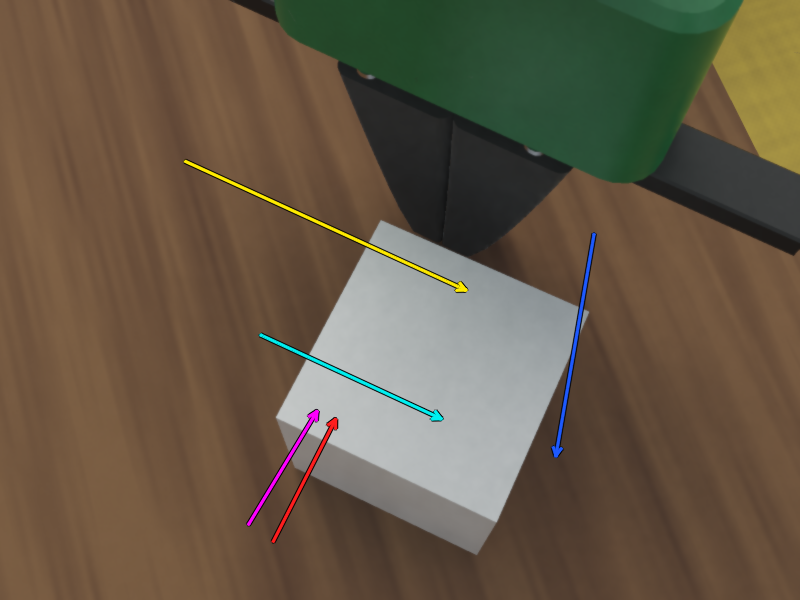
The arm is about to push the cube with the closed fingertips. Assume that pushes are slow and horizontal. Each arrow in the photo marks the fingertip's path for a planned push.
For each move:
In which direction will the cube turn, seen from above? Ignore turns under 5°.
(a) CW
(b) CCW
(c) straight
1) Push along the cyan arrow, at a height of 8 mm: c
